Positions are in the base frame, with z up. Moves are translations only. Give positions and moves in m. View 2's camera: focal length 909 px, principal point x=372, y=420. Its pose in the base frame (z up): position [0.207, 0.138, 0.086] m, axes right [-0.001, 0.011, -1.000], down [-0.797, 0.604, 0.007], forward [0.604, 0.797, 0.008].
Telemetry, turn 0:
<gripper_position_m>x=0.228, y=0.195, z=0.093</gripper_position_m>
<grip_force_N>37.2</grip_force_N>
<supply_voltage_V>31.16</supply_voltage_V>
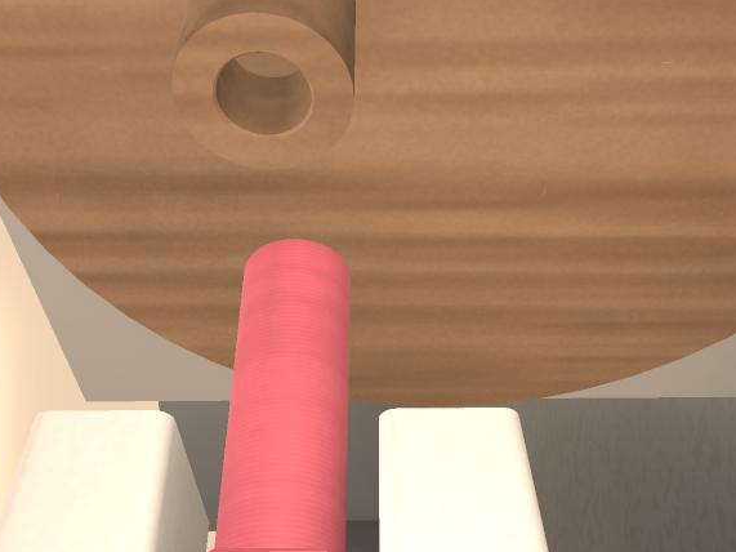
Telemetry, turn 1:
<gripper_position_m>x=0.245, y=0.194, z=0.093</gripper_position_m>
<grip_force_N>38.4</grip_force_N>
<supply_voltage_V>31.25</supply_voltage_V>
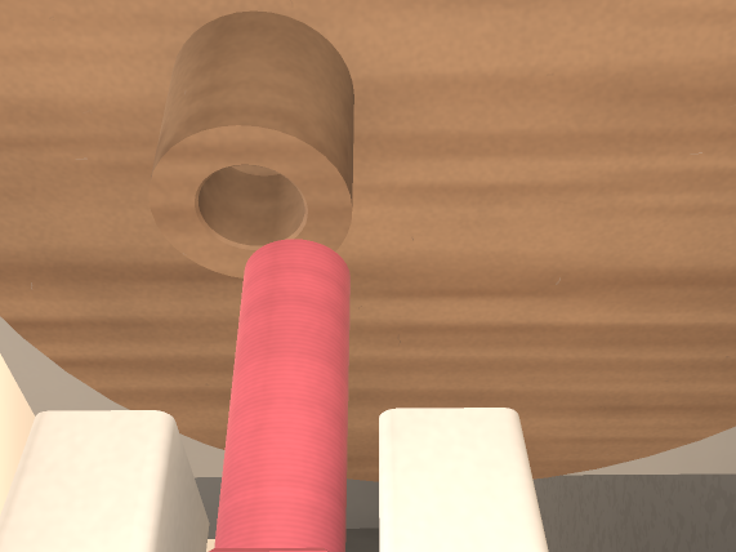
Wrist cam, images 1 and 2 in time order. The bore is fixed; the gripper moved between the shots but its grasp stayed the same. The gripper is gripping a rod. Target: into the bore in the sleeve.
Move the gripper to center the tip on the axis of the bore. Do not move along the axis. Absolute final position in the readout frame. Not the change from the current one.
x=0.245, y=0.196, z=0.098
